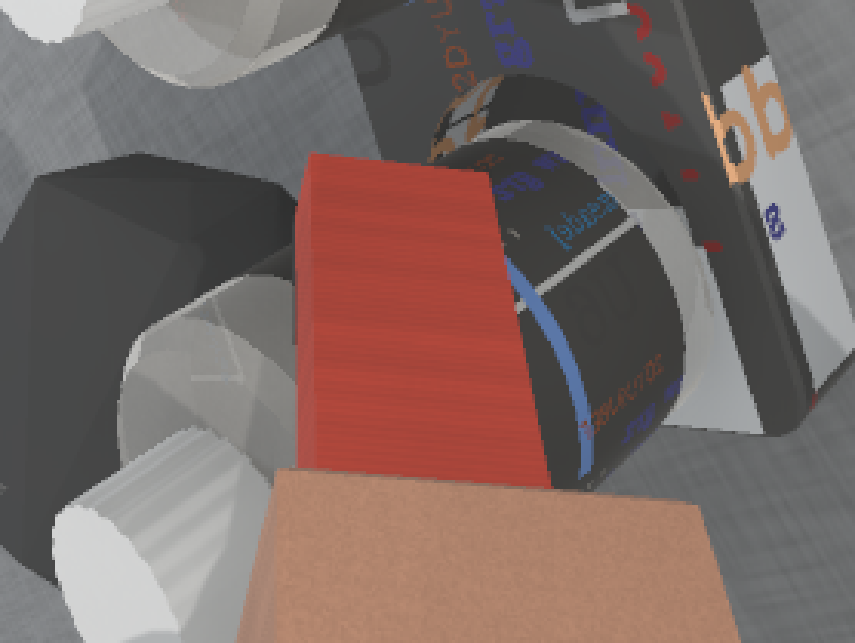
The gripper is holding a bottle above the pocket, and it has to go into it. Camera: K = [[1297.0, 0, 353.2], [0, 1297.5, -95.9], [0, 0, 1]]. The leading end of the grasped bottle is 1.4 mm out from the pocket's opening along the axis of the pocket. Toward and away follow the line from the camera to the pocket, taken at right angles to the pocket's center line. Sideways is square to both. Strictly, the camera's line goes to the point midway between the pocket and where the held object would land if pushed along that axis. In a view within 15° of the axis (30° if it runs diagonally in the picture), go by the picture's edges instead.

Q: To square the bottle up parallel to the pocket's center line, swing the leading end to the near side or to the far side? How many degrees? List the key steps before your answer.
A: Leading end at [578, 263]
50 mm back along its center line: [254, 508]
If it were straight, that would be at [254, 508]
The difference has a component of 0.0 px to the near side
At about 5.81 px/mm, that's 0.0 / 5.81 = 0.0 mm
Its tail end leans asin(0.0 / 50) = 0° that way
So: 0°

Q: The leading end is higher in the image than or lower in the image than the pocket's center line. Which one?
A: lower

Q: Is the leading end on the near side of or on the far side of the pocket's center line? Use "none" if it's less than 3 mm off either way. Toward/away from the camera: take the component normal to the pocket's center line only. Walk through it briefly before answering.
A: Leading end at [578, 263], pocket at [552, 227]
Gap along the axis ≈ 1.4 mm
Pushed straight in, it lands at [585, 258]
Its miss has a component of 9.3 px to the near side
Scale that way ≈ 6.19 px/mm
Offset = 9.3 / 6.19 = 1.5 mm
So: none
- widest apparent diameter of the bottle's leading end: 294 px
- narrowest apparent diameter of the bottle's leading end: 199 px
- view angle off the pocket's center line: 45°
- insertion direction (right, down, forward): [0.68, -0.23, 0.69]
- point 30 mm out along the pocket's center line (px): [379, 349]
